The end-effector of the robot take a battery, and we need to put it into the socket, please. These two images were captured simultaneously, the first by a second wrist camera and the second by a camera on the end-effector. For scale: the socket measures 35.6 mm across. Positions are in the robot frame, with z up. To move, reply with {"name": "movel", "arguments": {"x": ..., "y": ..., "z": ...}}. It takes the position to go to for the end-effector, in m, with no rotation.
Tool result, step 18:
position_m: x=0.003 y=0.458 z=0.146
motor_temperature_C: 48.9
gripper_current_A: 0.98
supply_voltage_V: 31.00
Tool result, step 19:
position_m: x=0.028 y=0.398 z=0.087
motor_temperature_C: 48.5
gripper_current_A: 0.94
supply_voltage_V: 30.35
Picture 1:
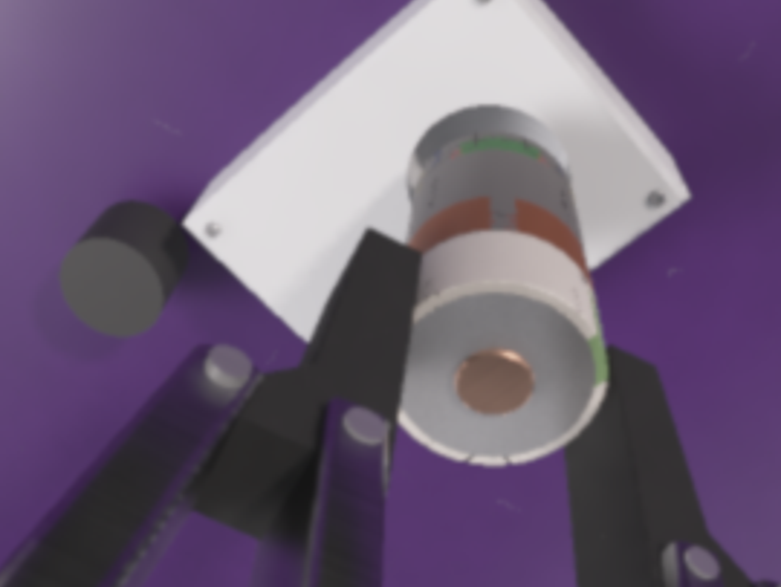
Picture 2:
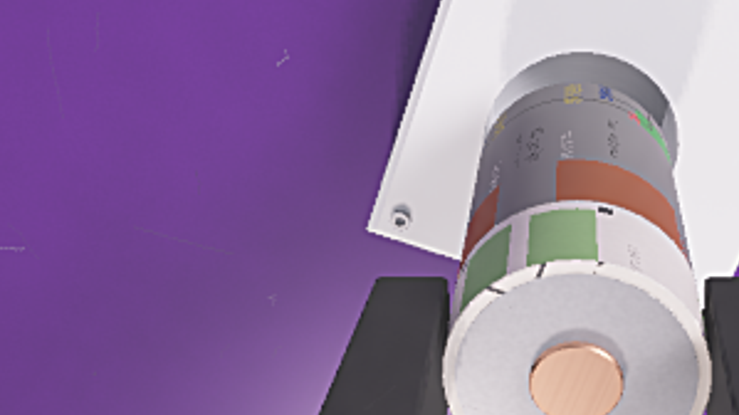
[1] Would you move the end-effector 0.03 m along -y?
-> {"name": "movel", "arguments": {"x": 0.028, "y": 0.368, "z": 0.087}}
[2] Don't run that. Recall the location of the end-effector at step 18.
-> x=0.003 y=0.458 z=0.146
